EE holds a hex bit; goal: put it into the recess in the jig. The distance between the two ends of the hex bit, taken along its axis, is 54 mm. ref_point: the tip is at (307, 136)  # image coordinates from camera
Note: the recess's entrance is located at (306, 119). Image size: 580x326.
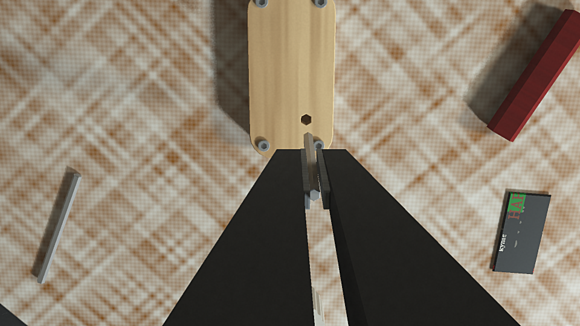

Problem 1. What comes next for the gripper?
It's lined up and straight, so guide it straight in.
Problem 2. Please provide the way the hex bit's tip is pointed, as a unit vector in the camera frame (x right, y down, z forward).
[0.00, -0.31, 0.95]
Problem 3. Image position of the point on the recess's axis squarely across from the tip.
(307, 136)
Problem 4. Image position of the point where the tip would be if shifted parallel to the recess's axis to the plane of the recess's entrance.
(306, 120)
